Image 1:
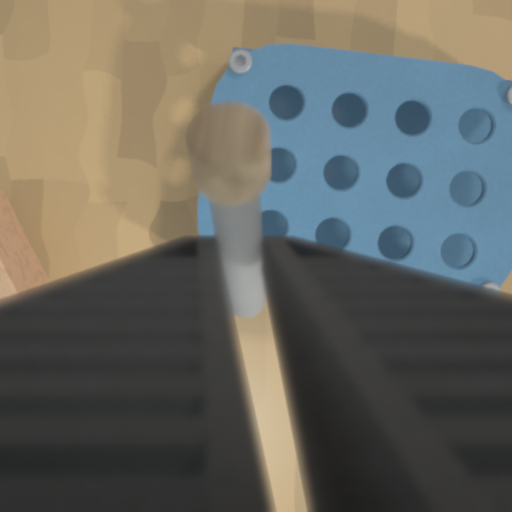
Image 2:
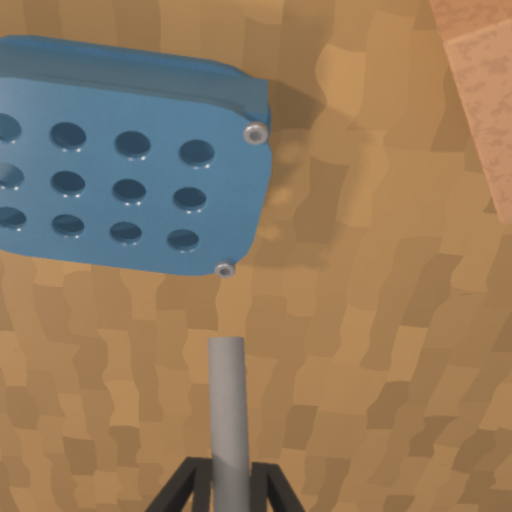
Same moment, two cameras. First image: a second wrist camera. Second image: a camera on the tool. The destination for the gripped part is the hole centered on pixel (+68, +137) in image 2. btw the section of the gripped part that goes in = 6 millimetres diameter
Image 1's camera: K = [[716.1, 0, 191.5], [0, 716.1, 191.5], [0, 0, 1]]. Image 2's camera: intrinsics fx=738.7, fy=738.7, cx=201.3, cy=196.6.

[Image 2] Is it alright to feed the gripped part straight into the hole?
Not yet. Swing the gripped part's rear end 10 deg left and 31 deg to the near side, pivoting on its tip. Move the gripped part 35.7 mm left and 9.4 mm to the far side. Then slide it straight in.
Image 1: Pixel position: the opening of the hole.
[395, 243]
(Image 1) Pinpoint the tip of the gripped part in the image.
[245, 299]
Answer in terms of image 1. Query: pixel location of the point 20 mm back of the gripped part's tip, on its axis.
[239, 243]
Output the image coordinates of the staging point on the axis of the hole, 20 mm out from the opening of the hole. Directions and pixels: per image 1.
[420, 254]
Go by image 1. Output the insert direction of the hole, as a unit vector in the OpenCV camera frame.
[0.03, -0.04, 1.00]
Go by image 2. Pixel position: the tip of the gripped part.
[225, 337]
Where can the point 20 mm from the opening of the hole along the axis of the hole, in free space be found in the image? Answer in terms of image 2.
[49, 199]
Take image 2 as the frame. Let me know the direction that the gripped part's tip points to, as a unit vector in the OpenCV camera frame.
[-0.03, -0.97, 0.24]
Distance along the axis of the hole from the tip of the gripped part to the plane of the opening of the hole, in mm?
53.7 mm
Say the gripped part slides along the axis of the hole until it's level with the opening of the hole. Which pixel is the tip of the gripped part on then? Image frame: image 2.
[234, 133]
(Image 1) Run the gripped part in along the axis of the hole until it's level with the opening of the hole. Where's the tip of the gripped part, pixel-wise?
[235, 254]
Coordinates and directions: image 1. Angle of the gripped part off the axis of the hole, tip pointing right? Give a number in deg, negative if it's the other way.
+5
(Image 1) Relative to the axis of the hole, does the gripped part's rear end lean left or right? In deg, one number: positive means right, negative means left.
-5
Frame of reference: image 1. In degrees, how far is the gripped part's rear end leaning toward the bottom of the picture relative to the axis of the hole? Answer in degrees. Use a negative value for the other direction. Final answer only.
-32
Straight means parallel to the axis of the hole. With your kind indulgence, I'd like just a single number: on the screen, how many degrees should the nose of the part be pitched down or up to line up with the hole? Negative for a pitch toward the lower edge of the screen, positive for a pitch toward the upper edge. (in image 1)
+32°
